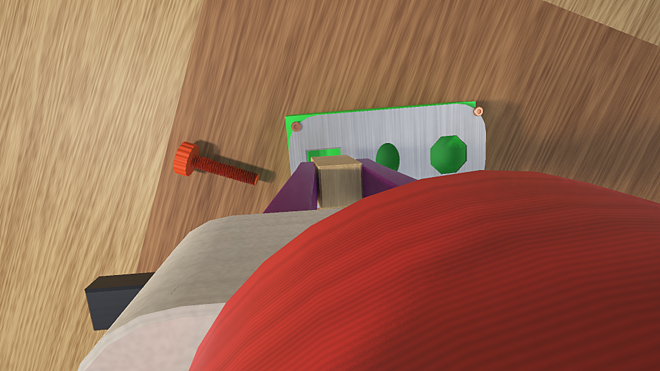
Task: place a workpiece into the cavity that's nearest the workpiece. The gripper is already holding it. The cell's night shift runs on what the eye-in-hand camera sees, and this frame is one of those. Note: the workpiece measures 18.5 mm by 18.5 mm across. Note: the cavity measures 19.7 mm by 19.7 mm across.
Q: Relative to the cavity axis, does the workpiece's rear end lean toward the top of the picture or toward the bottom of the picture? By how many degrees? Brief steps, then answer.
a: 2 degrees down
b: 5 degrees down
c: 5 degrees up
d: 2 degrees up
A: Tip at [329, 173]
30 mm back along its center line: [338, 183]
If it were straight, that would be at [336, 185]
The difference has a component of 1.9 px toward the top of the picture
At about 2.23 px/mm, that's 1.9 / 2.23 = 0.9 mm
Its rear end leans asin(0.9 / 30) = 2° that way, so its tip points toward the bottom of the picture
So: d

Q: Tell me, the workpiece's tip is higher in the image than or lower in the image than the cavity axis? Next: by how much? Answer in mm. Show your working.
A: Tip at [329, 173], cavity at [325, 166]
Gap along the axis ≈ 26.4 mm
Pushed straight in, it lands at [324, 165]
Its miss has a component of 1.0 px toward the top of the picture
Scale that way ≈ 1.68 px/mm
Offset = 1.0 / 1.68 = 0.6 mm
So: higher, 0.6 mm

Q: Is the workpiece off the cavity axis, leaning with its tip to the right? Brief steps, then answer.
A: Tip at [329, 173]
30 mm back along its center line: [338, 183]
If it were straight, that would be at [336, 185]
The difference has a component of 1.9 px to the right
At about 2.26 px/mm, that's 1.9 / 2.26 = 0.8 mm
Its rear end leans asin(0.8 / 30) = 2° that way, so its tip points to the left
So: no
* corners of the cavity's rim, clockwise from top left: [306, 151], [340, 148], [342, 181], [309, 184]
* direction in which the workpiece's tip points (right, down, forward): [-0.13, -0.18, 0.97]
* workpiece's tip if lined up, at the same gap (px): [329, 174]
